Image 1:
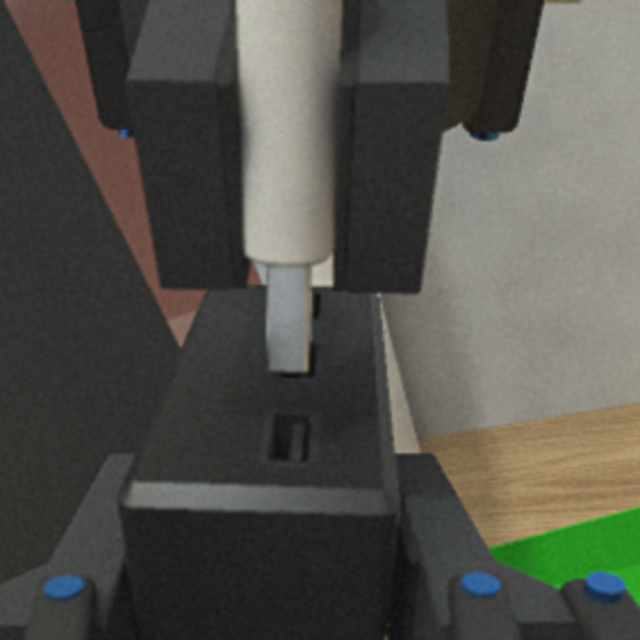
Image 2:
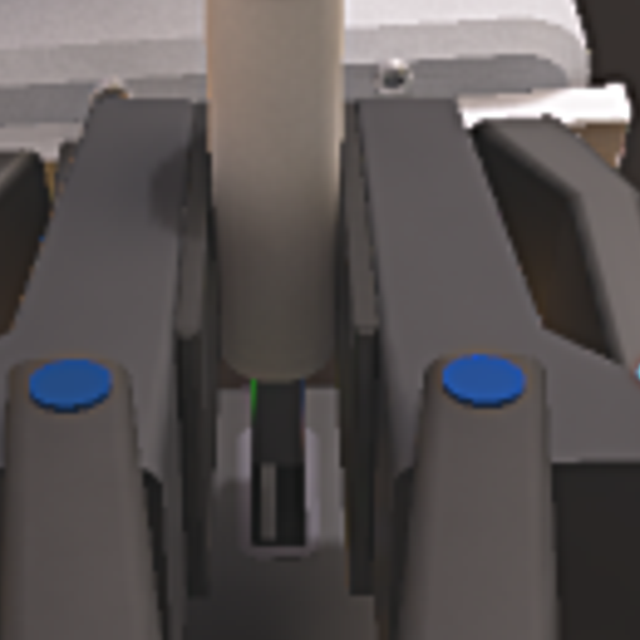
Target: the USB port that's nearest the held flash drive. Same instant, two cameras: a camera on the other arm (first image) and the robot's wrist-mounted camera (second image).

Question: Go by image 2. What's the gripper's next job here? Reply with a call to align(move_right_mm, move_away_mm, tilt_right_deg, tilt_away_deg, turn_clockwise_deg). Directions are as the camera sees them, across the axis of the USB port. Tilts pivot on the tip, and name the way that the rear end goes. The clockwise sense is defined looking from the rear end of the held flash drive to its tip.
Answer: align(0.0, 0.0, 0, 0, 0)
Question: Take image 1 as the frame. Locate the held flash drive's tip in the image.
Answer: (290, 351)
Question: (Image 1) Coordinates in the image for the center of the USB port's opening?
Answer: (290, 436)
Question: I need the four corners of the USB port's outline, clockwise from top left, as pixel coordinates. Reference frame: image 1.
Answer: (274, 413), (312, 414), (308, 462), (266, 461)
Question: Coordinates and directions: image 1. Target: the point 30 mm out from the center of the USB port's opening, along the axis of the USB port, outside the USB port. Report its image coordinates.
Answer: (290, 185)
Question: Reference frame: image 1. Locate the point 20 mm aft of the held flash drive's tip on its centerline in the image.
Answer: (290, 169)
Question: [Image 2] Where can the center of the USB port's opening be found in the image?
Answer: (278, 489)
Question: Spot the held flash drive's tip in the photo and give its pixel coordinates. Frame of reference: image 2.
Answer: (277, 411)
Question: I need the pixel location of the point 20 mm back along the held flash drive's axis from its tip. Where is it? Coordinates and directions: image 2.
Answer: (276, 251)
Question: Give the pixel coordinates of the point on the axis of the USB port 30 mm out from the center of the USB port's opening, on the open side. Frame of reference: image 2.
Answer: (276, 265)
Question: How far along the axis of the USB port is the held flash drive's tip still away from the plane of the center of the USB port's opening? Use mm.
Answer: 12 mm
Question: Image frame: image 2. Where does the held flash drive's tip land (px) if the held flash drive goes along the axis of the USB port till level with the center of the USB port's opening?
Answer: (278, 489)
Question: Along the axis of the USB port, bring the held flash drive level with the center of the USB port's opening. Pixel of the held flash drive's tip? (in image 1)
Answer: (290, 436)
